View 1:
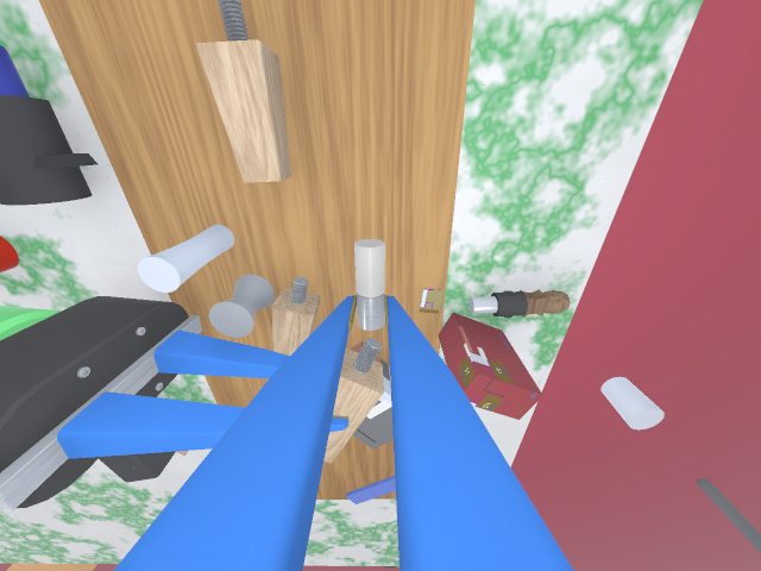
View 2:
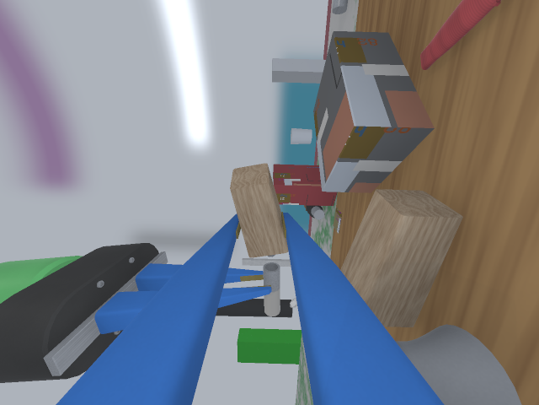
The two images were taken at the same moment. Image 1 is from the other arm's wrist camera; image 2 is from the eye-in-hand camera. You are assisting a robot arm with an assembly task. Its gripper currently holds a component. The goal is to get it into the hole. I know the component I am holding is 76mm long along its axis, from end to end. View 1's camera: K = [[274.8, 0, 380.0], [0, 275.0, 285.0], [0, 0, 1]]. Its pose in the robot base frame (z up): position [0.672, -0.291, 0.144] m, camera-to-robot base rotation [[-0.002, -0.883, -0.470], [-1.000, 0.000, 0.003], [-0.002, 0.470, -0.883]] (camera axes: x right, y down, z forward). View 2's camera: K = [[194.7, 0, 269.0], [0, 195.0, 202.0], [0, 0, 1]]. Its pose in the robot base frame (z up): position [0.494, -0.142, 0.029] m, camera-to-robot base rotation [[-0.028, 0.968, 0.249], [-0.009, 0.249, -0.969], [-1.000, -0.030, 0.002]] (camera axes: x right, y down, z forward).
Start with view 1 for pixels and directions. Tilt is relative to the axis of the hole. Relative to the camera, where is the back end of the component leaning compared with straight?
Toward the camera
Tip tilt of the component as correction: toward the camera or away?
As correction, the tip should be tilted 8.4° toward the camera.
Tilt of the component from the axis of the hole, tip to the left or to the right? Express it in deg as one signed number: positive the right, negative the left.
27.5
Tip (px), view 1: (374, 342)
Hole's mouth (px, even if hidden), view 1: (371, 322)
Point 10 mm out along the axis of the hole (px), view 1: (371, 338)
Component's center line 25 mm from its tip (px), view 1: (354, 378)
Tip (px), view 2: (271, 252)
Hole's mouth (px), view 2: (271, 267)
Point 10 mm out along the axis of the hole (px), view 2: (271, 256)
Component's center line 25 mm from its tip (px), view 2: (265, 232)
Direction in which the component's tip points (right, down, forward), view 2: [0.17, 0.73, 0.66]
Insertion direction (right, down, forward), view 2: [0.02, 0.97, 0.25]
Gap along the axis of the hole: 12.9 mm
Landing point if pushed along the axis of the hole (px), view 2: (271, 266)
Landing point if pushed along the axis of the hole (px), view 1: (374, 322)
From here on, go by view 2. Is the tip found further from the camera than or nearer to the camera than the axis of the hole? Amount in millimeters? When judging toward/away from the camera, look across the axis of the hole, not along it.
1.6 mm further
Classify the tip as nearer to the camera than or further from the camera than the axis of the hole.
Further
